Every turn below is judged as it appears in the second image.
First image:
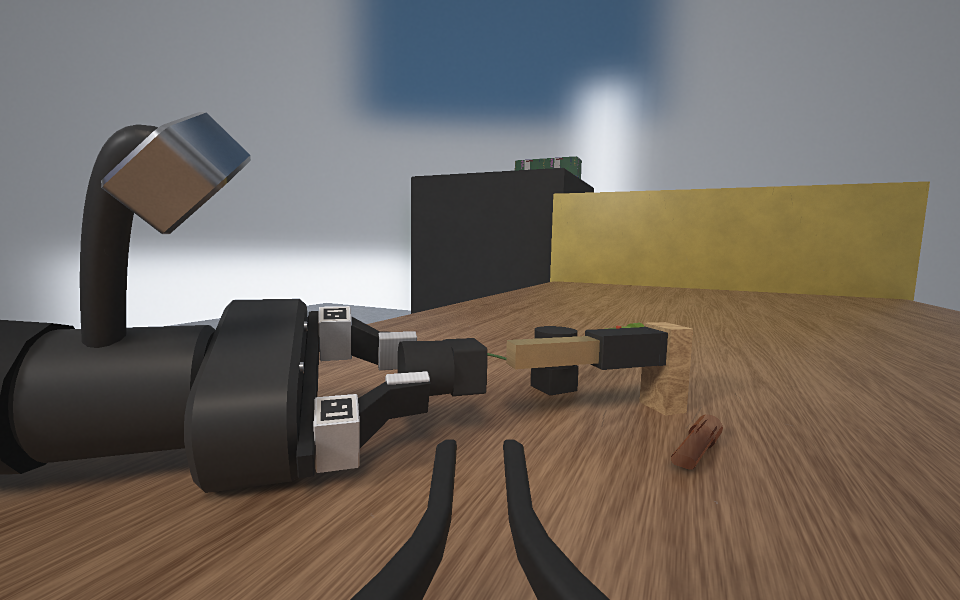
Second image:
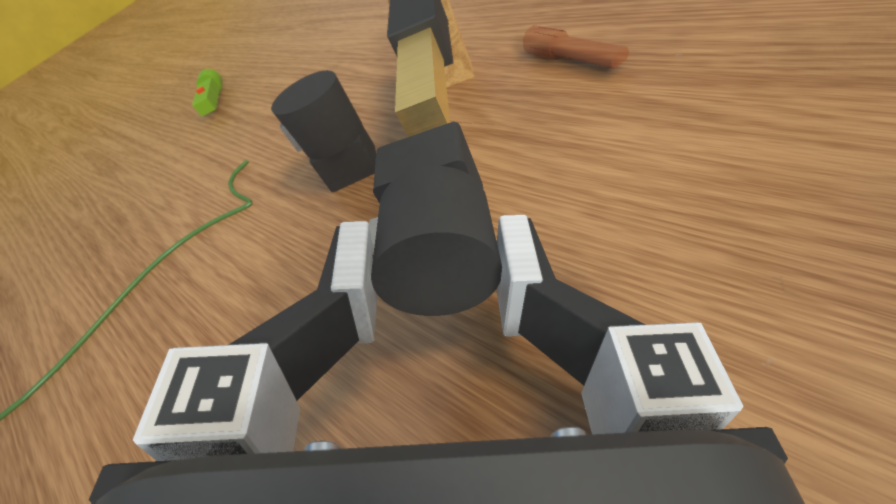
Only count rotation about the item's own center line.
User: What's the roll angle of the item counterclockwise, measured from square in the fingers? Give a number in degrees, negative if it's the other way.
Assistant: 19
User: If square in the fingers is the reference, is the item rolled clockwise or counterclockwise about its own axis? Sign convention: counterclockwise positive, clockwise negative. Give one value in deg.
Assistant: 19
